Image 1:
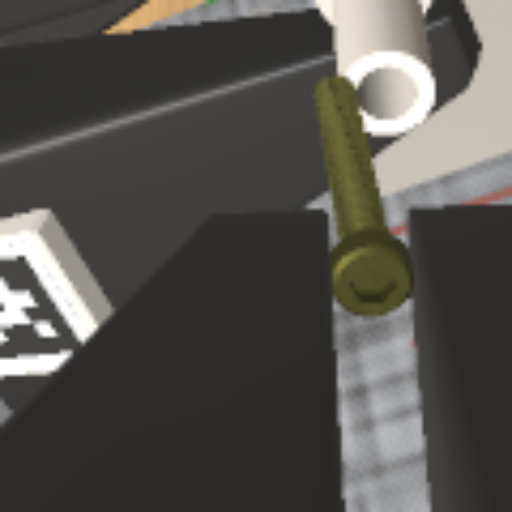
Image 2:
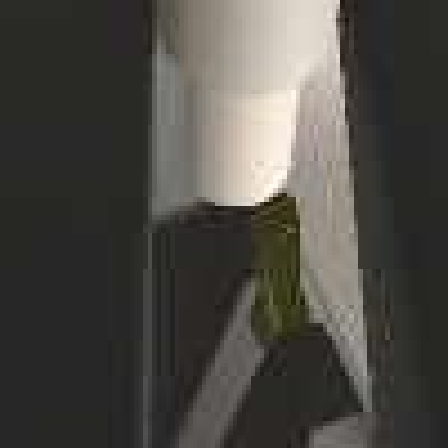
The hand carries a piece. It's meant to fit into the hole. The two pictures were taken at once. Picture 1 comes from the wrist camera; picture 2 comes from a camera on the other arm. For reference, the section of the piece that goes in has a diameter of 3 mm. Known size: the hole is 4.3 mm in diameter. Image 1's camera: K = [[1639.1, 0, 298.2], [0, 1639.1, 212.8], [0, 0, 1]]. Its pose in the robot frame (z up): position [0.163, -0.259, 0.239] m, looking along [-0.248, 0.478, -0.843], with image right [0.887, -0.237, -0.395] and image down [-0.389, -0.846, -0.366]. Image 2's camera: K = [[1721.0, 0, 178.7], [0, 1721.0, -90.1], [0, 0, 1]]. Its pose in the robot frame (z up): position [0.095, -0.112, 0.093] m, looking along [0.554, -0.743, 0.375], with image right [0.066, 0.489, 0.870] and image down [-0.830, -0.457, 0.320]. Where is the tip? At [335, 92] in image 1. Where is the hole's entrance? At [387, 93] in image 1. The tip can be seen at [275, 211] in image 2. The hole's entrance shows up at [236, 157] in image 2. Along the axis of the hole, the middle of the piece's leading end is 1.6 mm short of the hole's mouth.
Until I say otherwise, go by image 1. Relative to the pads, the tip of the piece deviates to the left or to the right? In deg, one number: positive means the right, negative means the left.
-3

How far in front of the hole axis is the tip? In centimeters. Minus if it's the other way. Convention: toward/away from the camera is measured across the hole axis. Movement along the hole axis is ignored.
0.14

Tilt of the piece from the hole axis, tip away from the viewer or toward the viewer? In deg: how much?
Away, 5°

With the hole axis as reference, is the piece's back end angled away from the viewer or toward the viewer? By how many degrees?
Toward, 5°
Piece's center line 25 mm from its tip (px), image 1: [371, 277]
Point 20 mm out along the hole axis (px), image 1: [406, 258]
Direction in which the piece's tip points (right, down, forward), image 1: [-0.06, -0.48, 0.88]
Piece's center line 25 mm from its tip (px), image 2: [280, 321]
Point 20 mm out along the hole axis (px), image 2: [229, 277]
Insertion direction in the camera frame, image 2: [0.00, -0.56, -0.83]
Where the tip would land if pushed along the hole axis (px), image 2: [276, 201]
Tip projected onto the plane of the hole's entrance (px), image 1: [334, 81]
